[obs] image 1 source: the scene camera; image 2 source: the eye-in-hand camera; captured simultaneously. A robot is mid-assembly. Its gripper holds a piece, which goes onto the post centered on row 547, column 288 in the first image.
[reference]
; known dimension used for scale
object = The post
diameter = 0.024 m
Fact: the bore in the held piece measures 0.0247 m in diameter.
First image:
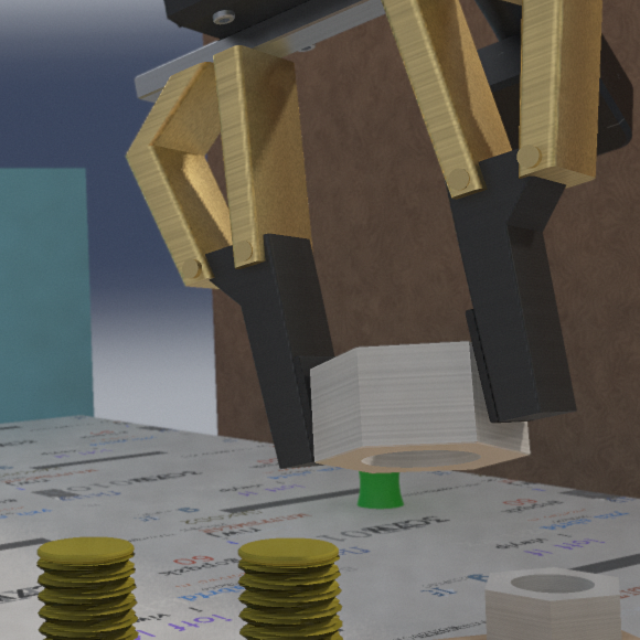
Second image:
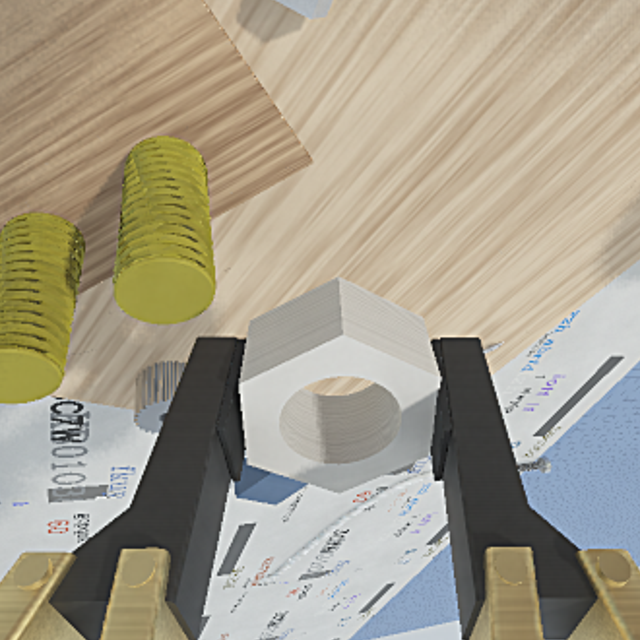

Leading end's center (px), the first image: (420, 459)
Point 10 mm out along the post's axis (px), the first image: (286, 503)
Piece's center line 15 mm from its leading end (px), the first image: (415, 388)
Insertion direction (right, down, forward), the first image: [0.04, 1.00, -0.01]
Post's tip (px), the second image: (165, 294)
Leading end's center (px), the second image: (337, 356)
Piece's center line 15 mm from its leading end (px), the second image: (339, 403)
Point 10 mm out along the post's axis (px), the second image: (165, 326)
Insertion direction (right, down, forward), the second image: [-0.25, -0.69, 0.68]
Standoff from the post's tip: 23.2 mm
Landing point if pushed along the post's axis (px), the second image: (318, 286)
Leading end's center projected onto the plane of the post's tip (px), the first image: (425, 570)
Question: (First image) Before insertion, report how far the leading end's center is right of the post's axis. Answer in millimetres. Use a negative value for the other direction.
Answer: 29.4
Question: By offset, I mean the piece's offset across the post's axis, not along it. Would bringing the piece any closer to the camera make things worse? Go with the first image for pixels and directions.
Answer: Yes
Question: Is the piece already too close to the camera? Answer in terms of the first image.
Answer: Yes
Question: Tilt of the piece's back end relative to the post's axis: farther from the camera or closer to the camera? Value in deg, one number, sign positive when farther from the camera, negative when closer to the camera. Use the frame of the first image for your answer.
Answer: 17
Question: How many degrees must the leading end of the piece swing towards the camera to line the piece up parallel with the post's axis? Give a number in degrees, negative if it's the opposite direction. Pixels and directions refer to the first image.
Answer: -17
